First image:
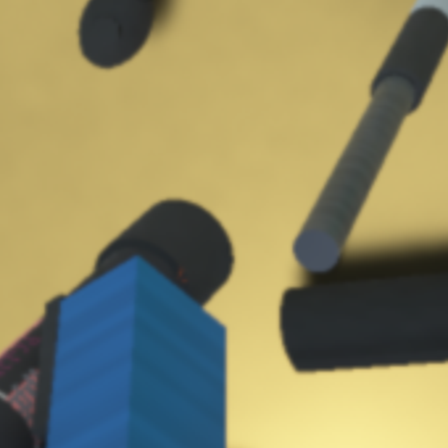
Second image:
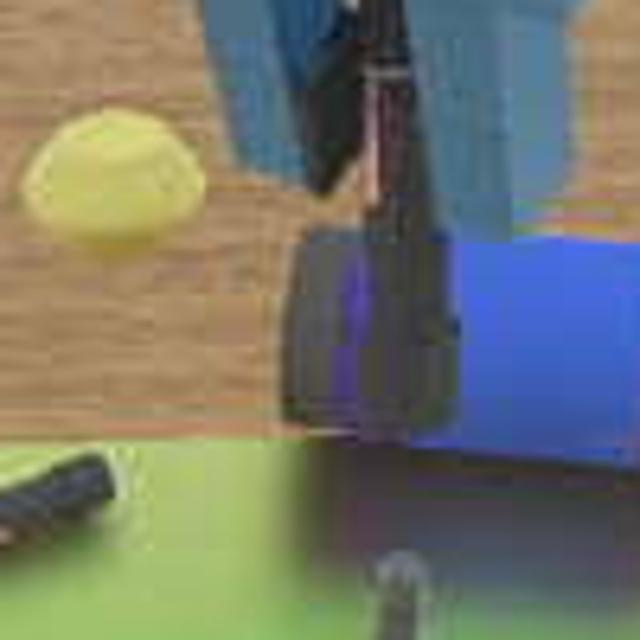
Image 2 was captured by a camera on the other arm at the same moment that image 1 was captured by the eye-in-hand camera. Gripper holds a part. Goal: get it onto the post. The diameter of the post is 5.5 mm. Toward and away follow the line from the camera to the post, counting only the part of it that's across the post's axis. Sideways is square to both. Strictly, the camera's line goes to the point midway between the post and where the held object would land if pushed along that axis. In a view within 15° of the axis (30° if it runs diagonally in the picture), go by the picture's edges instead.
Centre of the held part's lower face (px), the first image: (186, 246)
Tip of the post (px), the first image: (315, 250)
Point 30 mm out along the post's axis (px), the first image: (246, 386)
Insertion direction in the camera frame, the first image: [0.33, -0.50, 0.80]
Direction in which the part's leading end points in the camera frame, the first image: [0.47, -0.47, 0.74]
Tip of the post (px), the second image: (402, 565)
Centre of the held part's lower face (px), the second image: (408, 416)
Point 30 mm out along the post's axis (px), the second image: (420, 325)
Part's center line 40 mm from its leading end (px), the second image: (406, 54)
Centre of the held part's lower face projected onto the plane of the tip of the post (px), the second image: (401, 503)
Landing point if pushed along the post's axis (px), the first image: (216, 201)

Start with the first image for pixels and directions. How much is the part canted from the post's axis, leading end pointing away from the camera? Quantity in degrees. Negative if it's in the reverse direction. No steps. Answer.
-4

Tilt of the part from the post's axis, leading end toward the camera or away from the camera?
Toward

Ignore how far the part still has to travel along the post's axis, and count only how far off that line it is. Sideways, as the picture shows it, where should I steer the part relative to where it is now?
Further right

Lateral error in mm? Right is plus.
-12.8 mm

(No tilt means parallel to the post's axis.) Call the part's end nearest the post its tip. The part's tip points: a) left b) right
b
